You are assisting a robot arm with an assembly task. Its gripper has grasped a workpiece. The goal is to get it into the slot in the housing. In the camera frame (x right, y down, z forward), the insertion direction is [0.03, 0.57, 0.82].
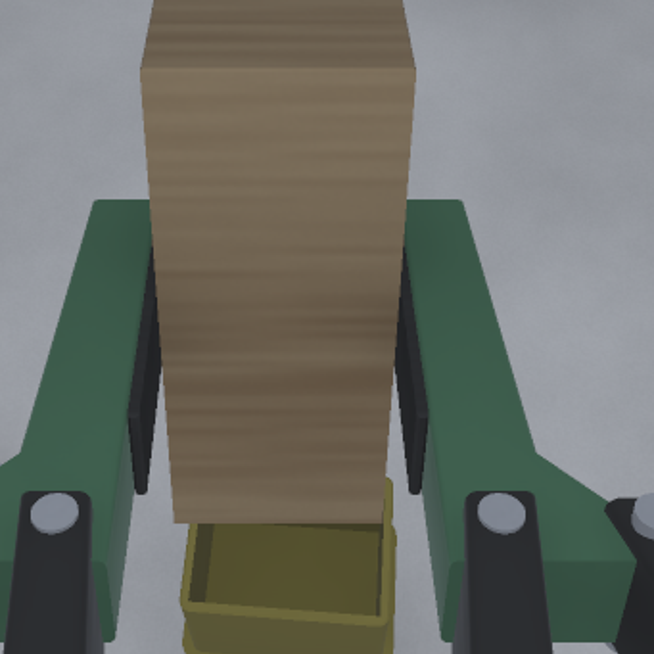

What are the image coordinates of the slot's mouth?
(289, 540)

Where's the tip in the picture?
(278, 470)

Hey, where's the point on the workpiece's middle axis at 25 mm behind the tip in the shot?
(278, 347)

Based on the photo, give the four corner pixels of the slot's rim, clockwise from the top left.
(204, 470), (385, 483), (380, 616), (188, 601)

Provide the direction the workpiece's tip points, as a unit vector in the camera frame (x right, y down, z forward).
[0.00, 0.82, 0.57]

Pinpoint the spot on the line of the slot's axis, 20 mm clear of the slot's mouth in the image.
(286, 499)

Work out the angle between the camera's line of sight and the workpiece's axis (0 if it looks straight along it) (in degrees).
42

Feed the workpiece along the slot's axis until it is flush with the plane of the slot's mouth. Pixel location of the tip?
(282, 536)

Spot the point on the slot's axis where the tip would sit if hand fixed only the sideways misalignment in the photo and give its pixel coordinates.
(285, 474)

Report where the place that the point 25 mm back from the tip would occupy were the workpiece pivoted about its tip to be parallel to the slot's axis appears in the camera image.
(273, 399)

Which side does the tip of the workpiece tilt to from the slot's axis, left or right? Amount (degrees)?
3 degrees left

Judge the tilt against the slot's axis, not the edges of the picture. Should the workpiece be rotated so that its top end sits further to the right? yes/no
no

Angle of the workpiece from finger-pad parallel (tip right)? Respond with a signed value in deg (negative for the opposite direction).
0

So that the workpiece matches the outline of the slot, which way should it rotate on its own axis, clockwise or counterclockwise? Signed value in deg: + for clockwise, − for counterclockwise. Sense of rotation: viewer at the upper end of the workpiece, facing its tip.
+5

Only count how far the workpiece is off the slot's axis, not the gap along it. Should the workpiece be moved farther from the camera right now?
No

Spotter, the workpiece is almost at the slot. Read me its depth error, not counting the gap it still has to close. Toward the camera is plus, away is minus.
-0.8 mm

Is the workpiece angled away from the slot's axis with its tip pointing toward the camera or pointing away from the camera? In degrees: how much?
20 degrees toward

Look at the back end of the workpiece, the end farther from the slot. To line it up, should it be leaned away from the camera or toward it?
Toward it

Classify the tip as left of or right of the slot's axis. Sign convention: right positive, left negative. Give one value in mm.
-1.0

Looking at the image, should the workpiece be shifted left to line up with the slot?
No
